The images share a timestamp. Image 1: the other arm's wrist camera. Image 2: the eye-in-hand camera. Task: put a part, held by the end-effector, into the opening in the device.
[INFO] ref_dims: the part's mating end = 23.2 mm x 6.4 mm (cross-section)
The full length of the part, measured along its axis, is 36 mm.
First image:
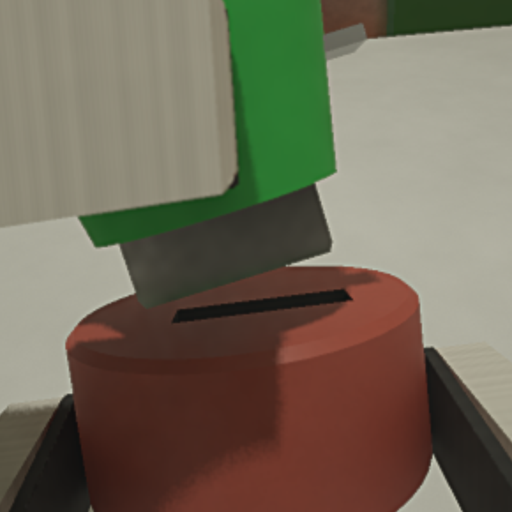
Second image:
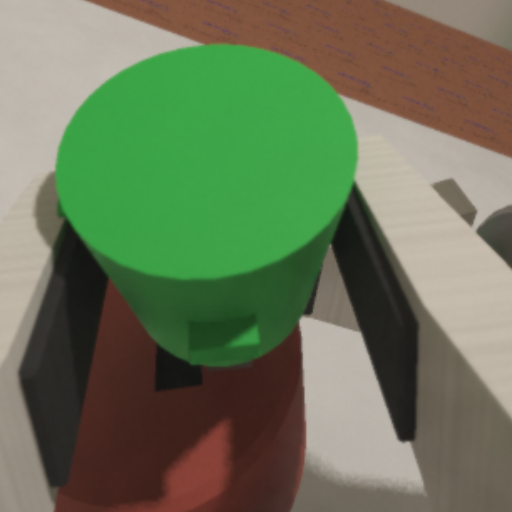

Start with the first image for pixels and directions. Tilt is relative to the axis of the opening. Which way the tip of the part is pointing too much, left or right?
It points too much to the right.

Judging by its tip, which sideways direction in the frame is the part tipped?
Right

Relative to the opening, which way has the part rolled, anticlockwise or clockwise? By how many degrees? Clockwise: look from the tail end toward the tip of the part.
clockwise, 1°

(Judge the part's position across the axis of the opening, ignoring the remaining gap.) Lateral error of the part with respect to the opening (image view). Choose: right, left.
Left
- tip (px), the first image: (239, 275)
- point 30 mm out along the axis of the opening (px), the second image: (155, 171)
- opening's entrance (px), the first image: (262, 305)
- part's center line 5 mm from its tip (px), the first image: (226, 235)
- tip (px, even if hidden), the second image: (225, 295)
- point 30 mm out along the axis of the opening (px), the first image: (235, 81)
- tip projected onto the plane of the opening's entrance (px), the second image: (228, 323)

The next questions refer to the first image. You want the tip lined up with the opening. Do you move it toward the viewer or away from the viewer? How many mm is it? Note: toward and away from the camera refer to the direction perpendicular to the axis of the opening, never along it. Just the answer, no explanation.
away, 8.2 mm
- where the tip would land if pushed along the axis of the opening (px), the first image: (245, 324)
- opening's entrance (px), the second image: (178, 317)

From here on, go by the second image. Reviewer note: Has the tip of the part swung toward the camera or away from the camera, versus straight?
The tip has swung 10° away from the camera.

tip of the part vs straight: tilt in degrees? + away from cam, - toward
+10°
